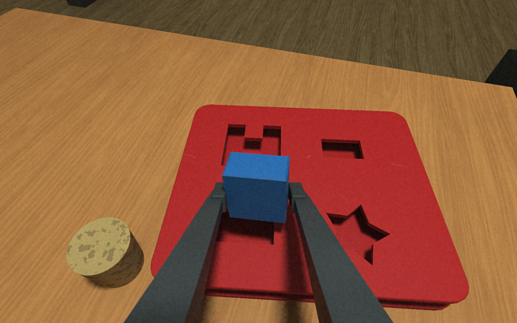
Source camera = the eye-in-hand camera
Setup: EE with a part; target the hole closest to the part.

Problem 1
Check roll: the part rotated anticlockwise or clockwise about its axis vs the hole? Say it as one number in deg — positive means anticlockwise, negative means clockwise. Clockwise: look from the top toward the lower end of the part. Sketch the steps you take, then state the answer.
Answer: Across its lower end, its midline runs from (235, 206) to (285, 211)
Matched to the hole, that would run from (234, 208) to (285, 209)
So it's rolled about 6° clockwise
So: -6

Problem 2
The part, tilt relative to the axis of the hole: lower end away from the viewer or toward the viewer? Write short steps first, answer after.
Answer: Lower end at (259, 208)
20 mm back along its center line: (257, 178)
If it were straight, that would be at (260, 184)
The difference has a component of 6.0 px away from the viewer
At about 2.01 px/mm, that's 6.0 / 2.01 = 3.0 mm
Its top leans asin(3.0 / 20) = 9° that way, so its lower end points toward the viewer
So: toward

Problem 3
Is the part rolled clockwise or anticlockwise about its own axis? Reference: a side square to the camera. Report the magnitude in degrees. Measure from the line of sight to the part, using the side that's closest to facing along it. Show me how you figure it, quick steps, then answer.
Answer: Across its lower end, its midline runs from (235, 206) to (285, 211)
Square to the camera, that would run from (234, 210) to (285, 206)
So it's rolled about 13° clockwise
So: 13 degrees clockwise

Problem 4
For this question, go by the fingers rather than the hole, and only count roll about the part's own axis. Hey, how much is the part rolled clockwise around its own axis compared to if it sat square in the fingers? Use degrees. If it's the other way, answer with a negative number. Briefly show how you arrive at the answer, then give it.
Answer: Across its lower end, its midline runs from (235, 206) to (285, 211)
Square in the fingers, that would run from (234, 209) to (285, 207)
So it's rolled about 10° clockwise
So: 10

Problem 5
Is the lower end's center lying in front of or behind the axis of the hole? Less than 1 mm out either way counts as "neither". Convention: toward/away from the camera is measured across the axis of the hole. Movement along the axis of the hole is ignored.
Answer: behind

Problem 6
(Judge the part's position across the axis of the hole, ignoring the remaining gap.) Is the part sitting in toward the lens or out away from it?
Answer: out

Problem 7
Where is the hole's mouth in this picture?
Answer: (244, 226)

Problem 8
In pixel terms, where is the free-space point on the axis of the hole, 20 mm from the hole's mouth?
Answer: (243, 205)

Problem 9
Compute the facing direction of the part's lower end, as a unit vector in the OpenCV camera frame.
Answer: [0.05, 0.73, 0.68]

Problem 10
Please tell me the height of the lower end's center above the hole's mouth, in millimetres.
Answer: 9.7

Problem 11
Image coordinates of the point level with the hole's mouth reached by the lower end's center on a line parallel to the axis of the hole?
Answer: (259, 218)

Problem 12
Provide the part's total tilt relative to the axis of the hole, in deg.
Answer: 9

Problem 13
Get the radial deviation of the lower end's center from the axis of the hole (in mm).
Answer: 8.2
